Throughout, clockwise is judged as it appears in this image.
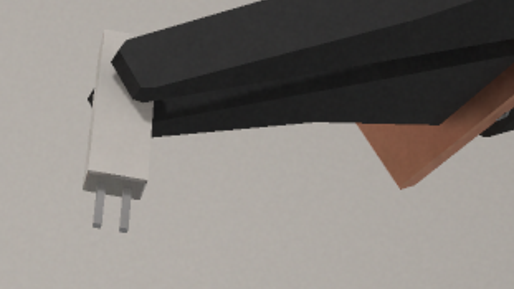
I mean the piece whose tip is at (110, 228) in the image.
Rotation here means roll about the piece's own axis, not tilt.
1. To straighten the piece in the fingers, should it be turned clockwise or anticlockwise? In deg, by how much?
clockwise, 13°
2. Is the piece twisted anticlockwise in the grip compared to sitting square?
yes
